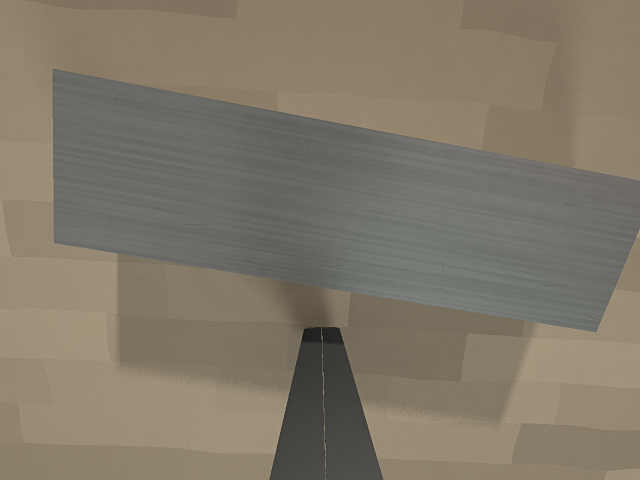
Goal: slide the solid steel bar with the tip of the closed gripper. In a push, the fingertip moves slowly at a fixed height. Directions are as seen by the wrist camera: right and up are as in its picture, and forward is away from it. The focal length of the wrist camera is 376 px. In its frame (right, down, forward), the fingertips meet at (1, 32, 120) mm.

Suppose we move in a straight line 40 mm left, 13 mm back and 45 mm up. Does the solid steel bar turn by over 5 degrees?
Yes.
